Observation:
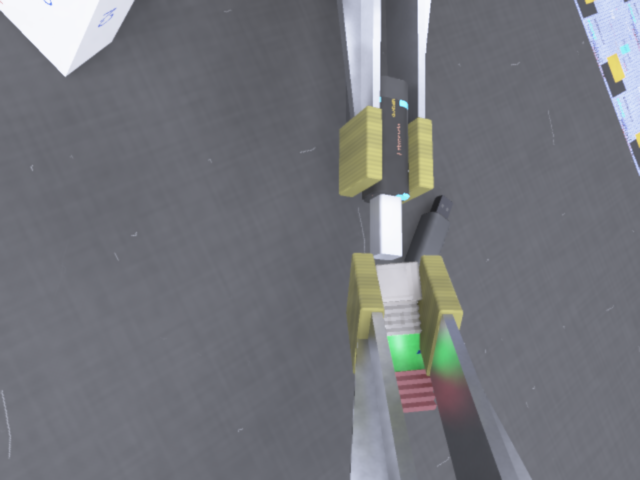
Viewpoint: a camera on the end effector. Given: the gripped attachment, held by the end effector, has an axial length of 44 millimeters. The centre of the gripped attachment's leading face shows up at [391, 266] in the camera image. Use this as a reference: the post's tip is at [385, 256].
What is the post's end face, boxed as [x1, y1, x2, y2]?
[368, 253, 403, 260]
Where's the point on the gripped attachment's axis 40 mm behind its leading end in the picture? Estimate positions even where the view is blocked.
[406, 396]
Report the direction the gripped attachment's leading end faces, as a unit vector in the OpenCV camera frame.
[-0.09, -0.98, 0.18]
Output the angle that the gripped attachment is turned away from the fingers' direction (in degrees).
49 degrees
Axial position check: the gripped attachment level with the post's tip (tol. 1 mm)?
No
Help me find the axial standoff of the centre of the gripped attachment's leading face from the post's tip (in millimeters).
11 mm
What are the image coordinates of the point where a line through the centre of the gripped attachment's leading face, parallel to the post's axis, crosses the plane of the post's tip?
[391, 233]
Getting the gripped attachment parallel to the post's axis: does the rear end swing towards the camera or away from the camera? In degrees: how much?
Towards, 4 degrees
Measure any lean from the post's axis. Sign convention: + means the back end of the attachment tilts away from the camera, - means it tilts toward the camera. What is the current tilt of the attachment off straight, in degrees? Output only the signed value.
+4
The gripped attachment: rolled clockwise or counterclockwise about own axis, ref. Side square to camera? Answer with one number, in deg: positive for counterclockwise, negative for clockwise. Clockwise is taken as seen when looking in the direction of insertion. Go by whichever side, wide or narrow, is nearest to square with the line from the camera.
-11
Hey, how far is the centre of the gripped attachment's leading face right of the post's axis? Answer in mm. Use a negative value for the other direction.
+2
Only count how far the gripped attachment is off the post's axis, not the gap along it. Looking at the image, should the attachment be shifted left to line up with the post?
Yes
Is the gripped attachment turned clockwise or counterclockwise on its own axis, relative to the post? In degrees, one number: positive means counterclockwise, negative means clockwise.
+20
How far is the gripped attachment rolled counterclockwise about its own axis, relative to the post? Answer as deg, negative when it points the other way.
+20
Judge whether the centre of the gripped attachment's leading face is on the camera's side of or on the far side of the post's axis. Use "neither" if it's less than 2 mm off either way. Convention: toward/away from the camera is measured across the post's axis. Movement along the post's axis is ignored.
Camera's side
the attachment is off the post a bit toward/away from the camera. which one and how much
toward, 35 mm
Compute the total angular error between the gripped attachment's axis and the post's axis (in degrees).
7 degrees
